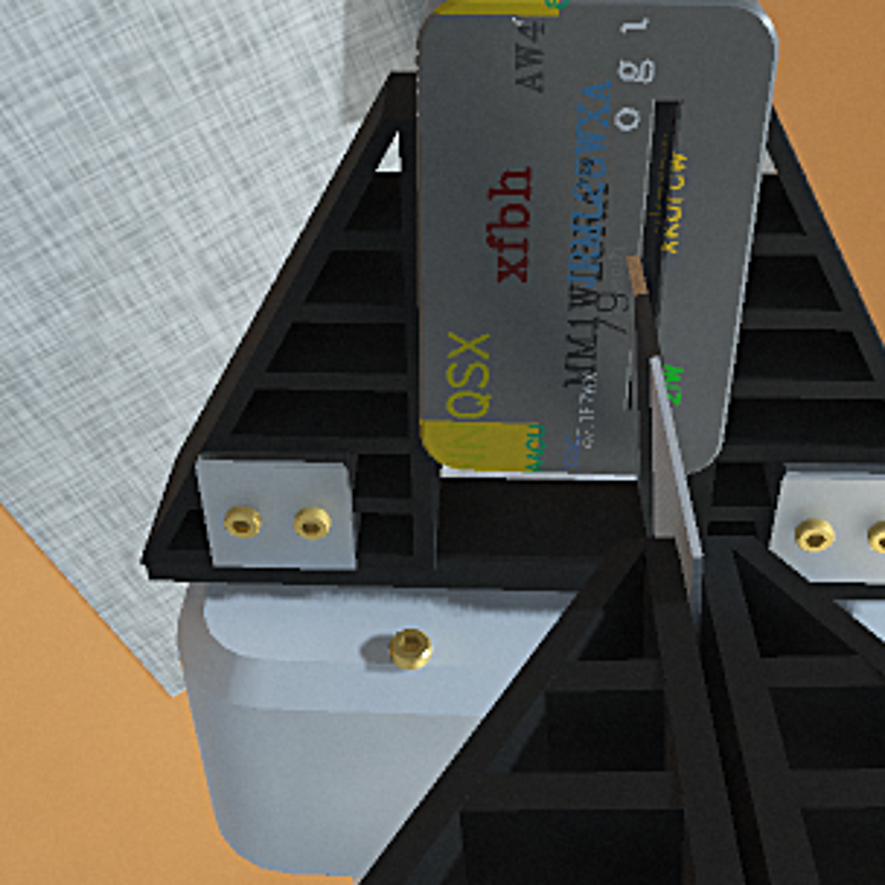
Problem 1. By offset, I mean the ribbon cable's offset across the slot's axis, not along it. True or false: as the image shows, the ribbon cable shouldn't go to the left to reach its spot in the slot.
True
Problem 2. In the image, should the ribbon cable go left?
No
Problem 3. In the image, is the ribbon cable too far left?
Yes
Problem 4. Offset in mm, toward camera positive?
-6.7 mm
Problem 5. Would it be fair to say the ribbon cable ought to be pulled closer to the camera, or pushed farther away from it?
pulled
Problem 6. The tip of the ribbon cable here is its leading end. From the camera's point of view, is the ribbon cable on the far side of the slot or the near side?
The far side
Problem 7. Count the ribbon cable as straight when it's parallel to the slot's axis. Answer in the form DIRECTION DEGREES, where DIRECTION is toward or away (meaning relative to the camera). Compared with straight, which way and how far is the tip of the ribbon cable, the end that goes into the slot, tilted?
toward 18.5
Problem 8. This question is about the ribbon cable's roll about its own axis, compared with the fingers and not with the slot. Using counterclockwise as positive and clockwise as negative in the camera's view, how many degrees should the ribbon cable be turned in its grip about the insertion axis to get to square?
-2.8°
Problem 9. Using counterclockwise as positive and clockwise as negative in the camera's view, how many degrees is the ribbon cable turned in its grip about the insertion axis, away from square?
+2.8°
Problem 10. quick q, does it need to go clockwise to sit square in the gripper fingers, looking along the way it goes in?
yes
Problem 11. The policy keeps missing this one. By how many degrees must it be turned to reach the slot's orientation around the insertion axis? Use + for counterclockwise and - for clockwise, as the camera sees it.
-8.1°
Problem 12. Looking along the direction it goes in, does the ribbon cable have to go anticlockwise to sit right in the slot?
No
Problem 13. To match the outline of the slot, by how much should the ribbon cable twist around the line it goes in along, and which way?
Clockwise, 8.1°.
